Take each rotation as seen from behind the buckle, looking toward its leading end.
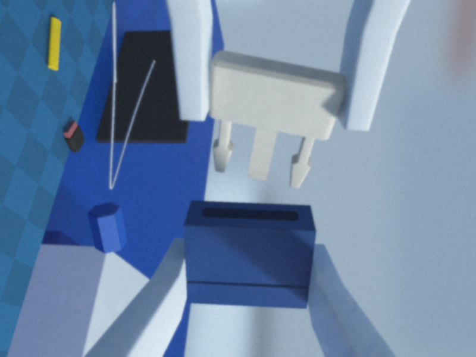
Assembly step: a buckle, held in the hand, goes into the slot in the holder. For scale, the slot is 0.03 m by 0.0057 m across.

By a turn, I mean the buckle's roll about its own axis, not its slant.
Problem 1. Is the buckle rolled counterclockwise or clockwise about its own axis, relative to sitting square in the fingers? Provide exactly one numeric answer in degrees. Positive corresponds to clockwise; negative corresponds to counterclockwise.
+6.8
